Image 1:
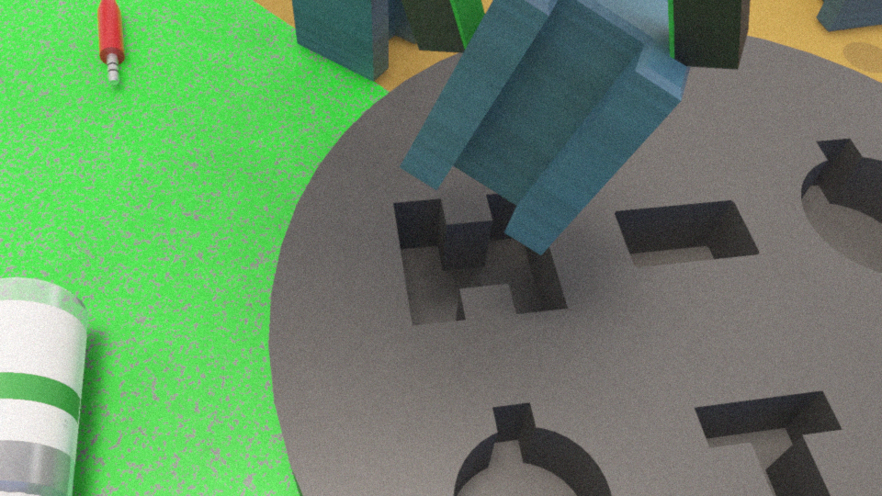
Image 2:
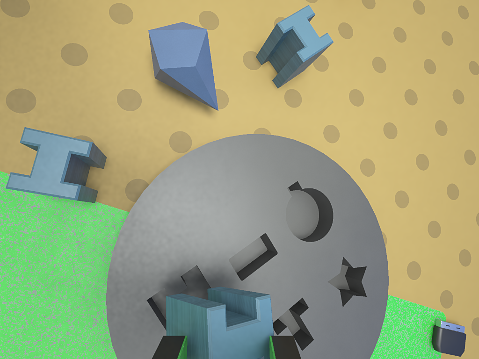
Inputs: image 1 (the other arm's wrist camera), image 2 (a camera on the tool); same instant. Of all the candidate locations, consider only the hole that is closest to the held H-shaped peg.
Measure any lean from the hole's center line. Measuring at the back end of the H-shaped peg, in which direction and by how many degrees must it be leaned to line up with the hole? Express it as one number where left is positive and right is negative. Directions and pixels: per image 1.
+20.0°
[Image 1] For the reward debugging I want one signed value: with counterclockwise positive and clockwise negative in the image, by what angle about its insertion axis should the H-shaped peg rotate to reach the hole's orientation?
31.5°
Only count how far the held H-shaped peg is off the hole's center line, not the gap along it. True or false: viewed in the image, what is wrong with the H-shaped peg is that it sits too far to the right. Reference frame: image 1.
True
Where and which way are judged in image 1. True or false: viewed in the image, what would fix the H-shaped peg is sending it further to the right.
False
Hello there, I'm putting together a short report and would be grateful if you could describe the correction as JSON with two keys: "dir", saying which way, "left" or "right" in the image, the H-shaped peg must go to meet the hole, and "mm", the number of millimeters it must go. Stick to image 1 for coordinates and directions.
{"dir": "left", "mm": 1}
